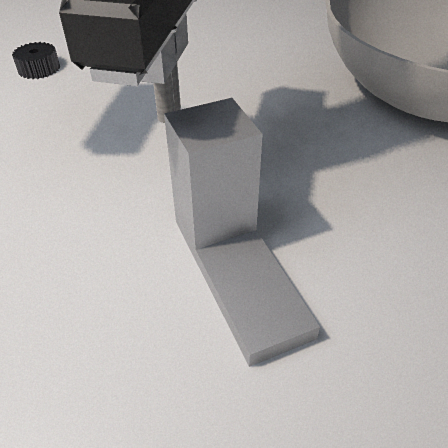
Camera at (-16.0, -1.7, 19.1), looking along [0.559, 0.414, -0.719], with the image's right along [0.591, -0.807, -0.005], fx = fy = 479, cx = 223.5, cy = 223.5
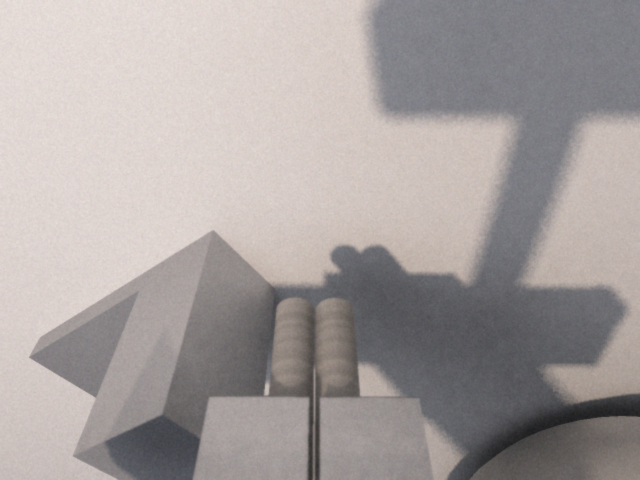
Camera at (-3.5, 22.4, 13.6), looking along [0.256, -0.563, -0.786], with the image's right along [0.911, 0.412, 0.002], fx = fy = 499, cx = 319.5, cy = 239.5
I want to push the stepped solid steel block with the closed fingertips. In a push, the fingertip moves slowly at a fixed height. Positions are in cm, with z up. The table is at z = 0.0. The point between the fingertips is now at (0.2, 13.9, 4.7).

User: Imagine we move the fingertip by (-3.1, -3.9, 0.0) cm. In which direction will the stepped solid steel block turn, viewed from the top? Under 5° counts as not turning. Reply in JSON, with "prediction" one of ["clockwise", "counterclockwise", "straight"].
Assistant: {"prediction": "counterclockwise"}

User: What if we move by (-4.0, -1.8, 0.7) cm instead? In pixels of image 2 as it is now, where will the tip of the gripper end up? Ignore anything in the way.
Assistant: (132, 332)

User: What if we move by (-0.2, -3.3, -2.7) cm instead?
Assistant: (271, 312)

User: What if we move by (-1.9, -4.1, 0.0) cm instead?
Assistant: (197, 381)

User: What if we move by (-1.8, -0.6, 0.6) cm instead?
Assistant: (238, 324)

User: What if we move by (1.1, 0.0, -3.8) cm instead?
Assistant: (347, 233)

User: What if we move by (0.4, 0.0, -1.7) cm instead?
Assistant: (329, 270)
